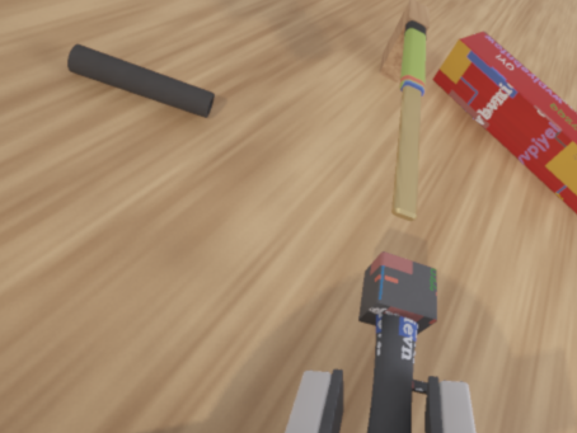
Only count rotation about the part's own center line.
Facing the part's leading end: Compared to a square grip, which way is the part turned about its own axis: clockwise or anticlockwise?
Anticlockwise
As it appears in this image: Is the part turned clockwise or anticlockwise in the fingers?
Clockwise
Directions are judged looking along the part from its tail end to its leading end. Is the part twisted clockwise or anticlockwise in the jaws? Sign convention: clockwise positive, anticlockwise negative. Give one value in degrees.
25
